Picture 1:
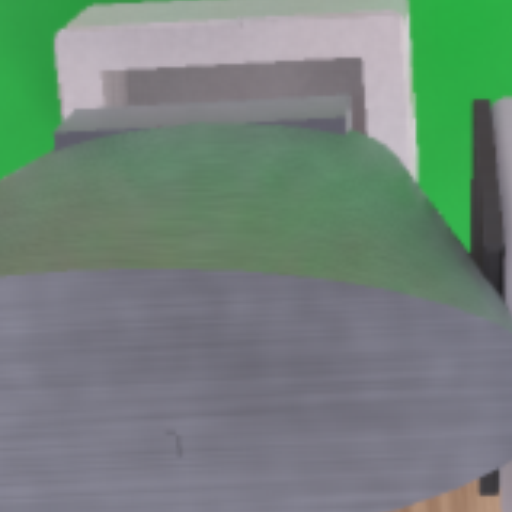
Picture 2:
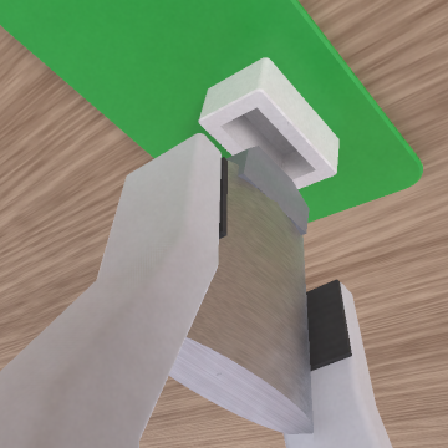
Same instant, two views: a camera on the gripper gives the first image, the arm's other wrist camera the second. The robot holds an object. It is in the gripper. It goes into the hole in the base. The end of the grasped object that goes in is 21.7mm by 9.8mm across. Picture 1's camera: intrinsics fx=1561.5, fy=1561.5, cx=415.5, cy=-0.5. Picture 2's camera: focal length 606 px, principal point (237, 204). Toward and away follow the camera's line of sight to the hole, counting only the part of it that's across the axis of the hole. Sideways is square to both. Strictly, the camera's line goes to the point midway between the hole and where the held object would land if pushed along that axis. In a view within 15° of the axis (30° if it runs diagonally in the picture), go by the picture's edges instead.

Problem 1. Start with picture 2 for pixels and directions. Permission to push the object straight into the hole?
Yes. It's lined up and straight, so push it straight in.
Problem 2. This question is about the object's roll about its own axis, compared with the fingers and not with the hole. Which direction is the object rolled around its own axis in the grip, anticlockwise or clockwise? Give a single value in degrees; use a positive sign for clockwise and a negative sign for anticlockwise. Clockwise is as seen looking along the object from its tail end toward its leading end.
-3
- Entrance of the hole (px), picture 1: (236, 123)
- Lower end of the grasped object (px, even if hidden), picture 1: (227, 141)
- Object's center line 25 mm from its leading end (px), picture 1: (177, 243)
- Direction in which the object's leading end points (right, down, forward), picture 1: [0.02, -0.18, 0.98]
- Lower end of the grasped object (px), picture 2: (265, 167)
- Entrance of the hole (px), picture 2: (268, 148)
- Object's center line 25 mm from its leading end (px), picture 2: (249, 260)
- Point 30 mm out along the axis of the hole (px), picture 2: (249, 257)
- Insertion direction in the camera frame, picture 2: [0.16, -0.77, 0.62]
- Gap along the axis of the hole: 5.8 mm
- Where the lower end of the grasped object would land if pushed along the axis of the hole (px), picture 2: (268, 148)
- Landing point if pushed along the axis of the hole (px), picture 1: (236, 123)
